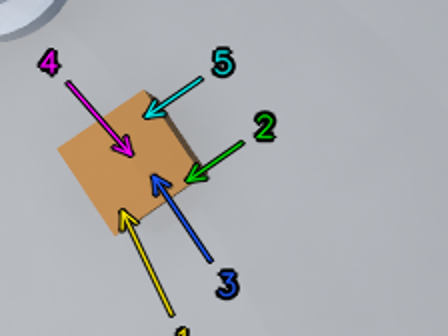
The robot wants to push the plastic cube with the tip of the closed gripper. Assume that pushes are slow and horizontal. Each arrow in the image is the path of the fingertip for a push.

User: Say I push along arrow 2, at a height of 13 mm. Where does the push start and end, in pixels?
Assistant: From (241, 143) to (188, 180)

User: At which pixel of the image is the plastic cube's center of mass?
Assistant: (137, 161)

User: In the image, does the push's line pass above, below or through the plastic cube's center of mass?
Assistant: Below it

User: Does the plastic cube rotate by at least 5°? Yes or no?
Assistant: Yes
